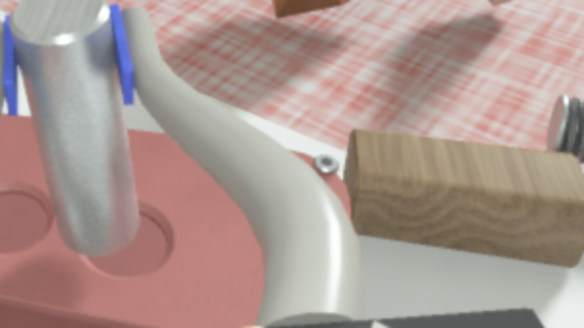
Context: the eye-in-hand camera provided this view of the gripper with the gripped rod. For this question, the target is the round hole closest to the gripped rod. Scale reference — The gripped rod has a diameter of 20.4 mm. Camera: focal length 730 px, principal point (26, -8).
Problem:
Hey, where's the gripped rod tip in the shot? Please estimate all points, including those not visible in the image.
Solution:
(98, 224)

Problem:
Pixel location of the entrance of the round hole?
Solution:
(124, 237)

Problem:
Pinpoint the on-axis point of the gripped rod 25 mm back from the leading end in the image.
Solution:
(84, 152)

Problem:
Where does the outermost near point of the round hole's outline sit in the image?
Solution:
(127, 273)

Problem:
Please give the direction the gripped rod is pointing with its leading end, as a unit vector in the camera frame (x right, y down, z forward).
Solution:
[0.18, 0.83, 0.53]

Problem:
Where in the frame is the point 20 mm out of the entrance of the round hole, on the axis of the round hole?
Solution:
(121, 182)

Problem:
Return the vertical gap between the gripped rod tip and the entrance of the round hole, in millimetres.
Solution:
8.8

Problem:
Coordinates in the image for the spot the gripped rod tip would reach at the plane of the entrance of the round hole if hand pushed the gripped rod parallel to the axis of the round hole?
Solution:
(100, 247)

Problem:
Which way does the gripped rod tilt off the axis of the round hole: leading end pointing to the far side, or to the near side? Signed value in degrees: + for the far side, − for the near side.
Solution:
0

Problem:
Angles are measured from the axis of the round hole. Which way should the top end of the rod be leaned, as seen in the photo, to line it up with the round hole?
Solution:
Right

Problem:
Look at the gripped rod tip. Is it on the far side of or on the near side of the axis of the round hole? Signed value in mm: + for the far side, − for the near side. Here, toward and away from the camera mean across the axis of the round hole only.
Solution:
-3.1

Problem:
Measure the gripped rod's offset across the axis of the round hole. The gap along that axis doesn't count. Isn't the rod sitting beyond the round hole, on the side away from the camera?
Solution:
No

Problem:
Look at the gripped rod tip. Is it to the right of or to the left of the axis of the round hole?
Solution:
left

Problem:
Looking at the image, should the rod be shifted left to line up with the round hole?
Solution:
No

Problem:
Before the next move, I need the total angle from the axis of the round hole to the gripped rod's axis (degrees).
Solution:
4
